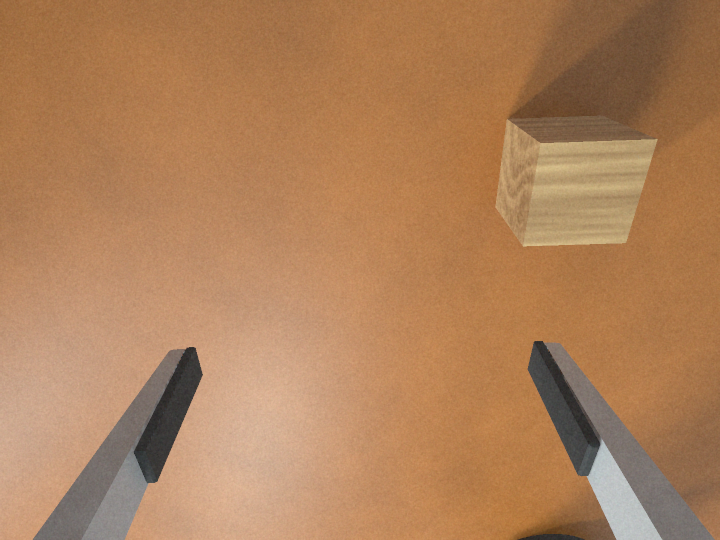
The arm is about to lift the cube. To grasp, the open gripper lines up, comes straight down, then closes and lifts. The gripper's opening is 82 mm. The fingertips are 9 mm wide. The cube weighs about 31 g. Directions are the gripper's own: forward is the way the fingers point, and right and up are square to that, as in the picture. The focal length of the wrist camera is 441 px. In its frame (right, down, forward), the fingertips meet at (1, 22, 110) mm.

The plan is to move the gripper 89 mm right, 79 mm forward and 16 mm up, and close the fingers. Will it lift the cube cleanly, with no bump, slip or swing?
Yes
